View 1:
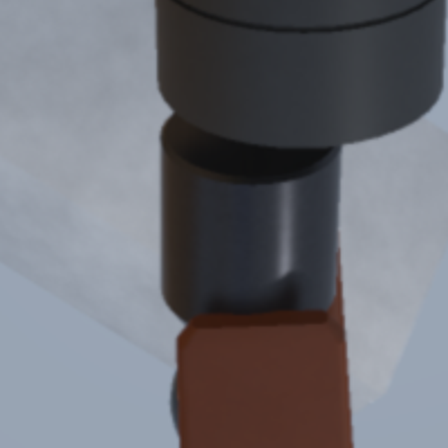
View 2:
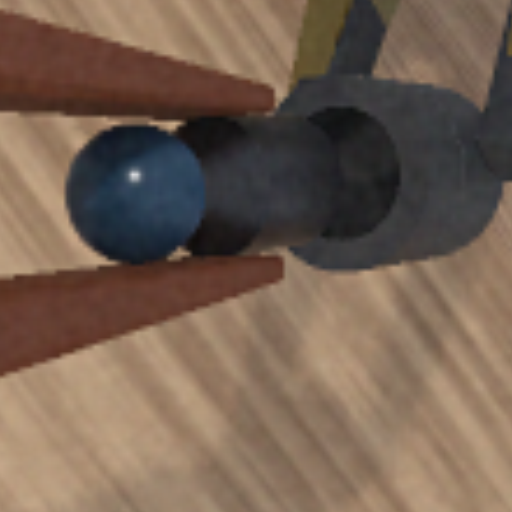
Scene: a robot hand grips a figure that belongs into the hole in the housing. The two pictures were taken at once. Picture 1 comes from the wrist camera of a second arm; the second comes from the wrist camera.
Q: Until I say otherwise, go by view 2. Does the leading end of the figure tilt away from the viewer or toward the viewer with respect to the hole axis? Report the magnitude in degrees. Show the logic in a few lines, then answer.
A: Leading end at (287, 180)
30 mm back along its center line: (143, 192)
If it were straight, that would be at (147, 184)
The difference has a component of 4.4 px away from the viewer
At about 7.17 px/mm, that's 4.4 / 7.17 = 0.6 mm
Its rear end leans asin(0.6 / 30) = 1° that way, so its leading end points toward the viewer
=> toward, 1°
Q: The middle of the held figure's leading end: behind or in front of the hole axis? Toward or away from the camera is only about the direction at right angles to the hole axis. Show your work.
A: View 2: leading end at (287, 180), hole at (339, 173)
View 1: leading end at (251, 131), hole at (300, 77)
Let g be the gap along the axis, d the offset away from view 2's camera, and s the offset downward in view 2
s ≈ 0.8 mm
In view 2 it looks 6.8 mm out along the axis: 0.48 g + 0.88 d = 6.8
In view 1 it looks 5.1 mm out along the axis: 0.89 g + 0.03 d - 0.46 s = 5.1
Solving: g = 6.0 mm, d = 4.5 mm
=> behind
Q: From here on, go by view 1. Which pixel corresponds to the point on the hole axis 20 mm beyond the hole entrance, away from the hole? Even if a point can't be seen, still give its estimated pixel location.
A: (298, 260)
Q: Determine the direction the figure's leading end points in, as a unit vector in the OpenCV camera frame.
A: [0.03, -0.89, -0.45]
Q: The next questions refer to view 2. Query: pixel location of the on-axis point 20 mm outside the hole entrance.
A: (259, 175)
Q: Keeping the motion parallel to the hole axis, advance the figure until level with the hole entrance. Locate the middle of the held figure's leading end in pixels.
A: (310, 180)
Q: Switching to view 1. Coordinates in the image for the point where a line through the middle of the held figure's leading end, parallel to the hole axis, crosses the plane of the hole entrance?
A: (251, 73)
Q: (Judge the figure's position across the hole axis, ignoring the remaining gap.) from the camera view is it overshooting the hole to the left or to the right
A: to the left
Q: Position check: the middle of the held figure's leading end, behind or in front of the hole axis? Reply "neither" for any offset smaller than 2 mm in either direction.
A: neither
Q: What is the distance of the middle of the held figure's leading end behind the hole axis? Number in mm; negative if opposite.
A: 0.6
